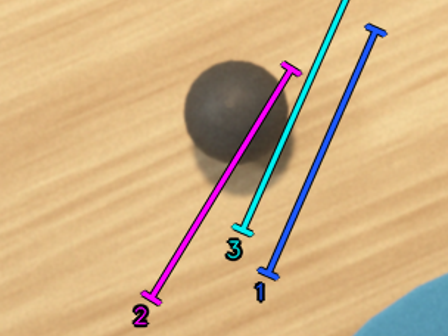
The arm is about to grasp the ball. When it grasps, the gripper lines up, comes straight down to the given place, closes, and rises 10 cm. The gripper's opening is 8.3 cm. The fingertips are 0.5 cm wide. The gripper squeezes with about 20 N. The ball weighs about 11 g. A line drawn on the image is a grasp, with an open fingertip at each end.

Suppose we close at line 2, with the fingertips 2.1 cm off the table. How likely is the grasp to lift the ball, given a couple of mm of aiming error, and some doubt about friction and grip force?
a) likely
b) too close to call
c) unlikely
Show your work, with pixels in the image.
Open fingertips: (151, 298) and (291, 69)
Way in: clear.
The fingers overlap it by 1.1 cm from their tips.
They only catch its edge, so the first finger pushes it aside.
Answer: c
